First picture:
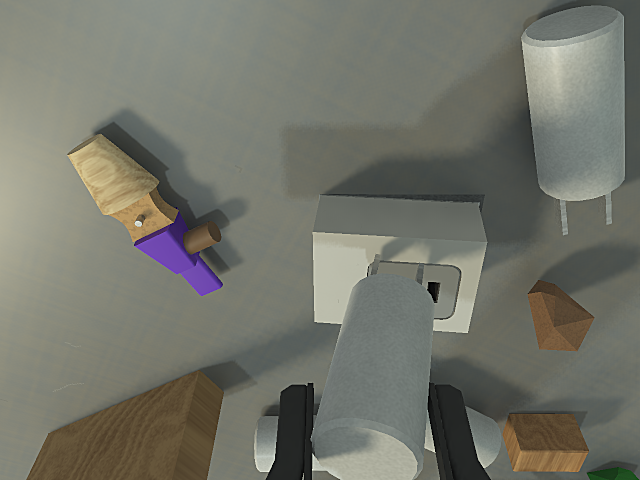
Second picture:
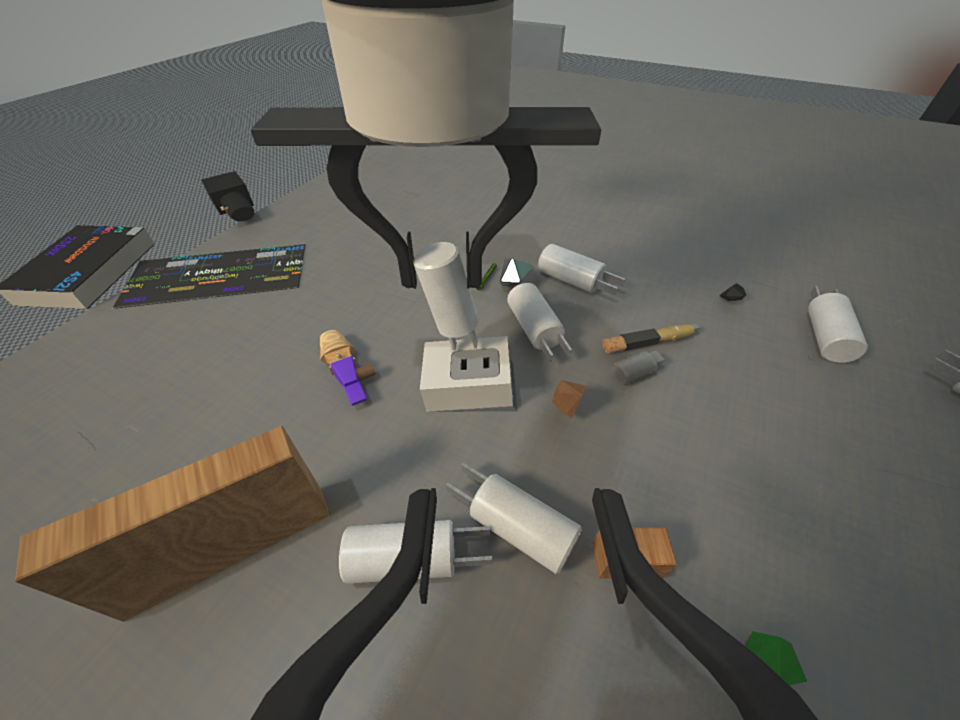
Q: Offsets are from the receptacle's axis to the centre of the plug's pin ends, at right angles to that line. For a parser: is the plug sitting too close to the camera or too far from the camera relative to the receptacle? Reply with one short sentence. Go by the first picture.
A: It is too close to the camera.

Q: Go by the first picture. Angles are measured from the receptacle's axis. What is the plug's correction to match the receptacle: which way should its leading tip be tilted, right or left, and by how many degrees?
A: Left, 6 degrees

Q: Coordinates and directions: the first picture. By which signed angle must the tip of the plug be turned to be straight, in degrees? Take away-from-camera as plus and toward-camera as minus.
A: -2°

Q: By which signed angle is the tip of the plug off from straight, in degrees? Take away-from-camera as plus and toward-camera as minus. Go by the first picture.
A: +2°

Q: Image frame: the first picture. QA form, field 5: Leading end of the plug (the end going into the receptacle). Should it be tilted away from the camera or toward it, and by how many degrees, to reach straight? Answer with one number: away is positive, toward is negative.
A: -2°

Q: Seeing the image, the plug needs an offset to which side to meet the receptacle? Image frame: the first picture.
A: The right

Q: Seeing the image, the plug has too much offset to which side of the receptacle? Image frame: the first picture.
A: The left

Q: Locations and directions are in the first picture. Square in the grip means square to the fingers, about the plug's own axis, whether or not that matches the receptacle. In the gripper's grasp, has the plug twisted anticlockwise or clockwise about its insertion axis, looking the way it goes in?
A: Clockwise

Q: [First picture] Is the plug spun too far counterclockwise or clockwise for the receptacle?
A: Clockwise

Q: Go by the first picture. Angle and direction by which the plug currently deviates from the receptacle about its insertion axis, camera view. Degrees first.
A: 5° clockwise
